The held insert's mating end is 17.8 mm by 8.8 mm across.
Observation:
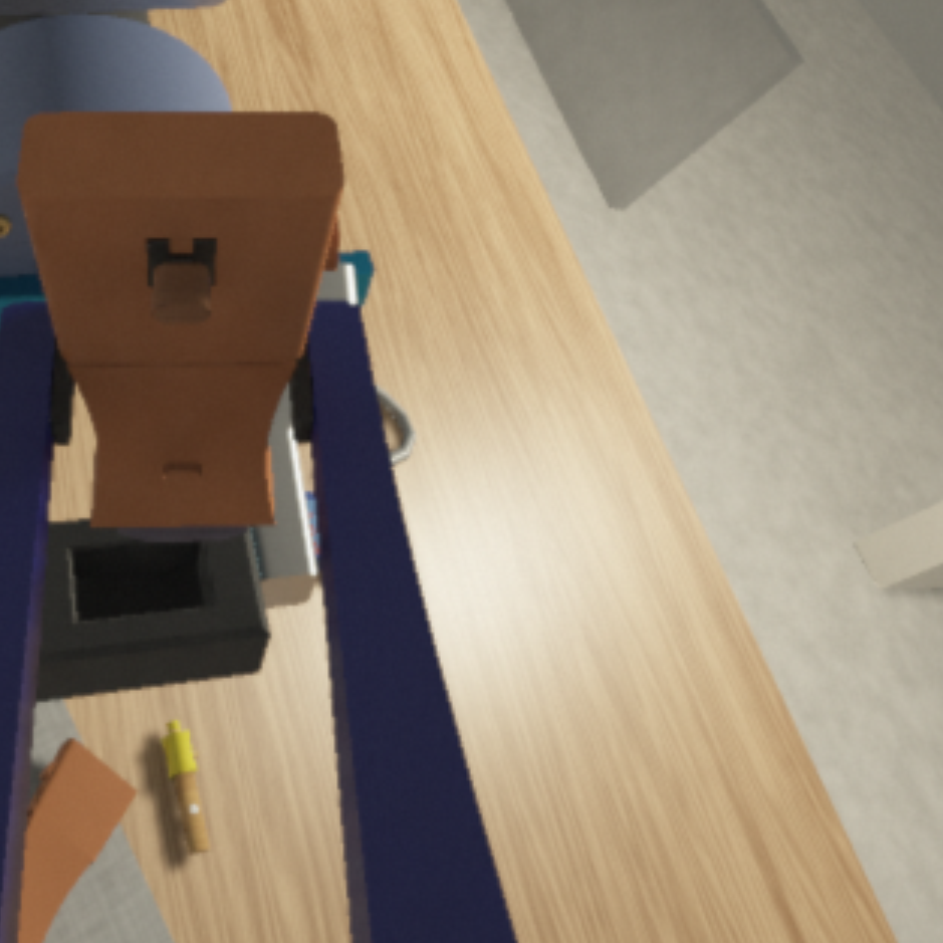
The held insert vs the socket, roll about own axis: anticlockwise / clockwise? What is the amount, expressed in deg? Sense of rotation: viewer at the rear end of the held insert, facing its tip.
8° clockwise
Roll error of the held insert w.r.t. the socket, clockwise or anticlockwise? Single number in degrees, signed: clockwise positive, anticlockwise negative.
+8
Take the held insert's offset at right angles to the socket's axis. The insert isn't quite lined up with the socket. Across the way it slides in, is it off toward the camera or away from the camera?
away
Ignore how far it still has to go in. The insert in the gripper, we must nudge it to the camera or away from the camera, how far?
To the camera, 4.5 mm.
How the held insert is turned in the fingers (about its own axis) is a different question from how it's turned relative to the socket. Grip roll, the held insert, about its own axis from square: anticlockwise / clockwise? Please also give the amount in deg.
0°
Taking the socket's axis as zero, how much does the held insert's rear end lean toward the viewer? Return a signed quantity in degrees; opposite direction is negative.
+1
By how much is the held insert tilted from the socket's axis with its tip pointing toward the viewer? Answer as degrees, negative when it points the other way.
-1
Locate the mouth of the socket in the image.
[141, 576]
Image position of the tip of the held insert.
[182, 524]
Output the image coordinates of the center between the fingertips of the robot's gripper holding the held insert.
[181, 312]
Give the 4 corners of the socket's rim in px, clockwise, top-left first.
[70, 549], [202, 535], [213, 604], [76, 620]
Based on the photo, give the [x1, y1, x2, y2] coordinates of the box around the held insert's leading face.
[146, 508, 219, 541]
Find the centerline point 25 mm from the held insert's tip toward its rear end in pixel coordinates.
[182, 434]
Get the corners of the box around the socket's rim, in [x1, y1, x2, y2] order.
[70, 535, 213, 620]
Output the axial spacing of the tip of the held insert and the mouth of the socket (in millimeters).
8.7
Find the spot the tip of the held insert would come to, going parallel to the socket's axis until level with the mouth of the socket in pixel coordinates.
[179, 551]
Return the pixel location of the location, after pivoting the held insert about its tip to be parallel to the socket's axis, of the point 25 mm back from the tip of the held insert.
[194, 432]
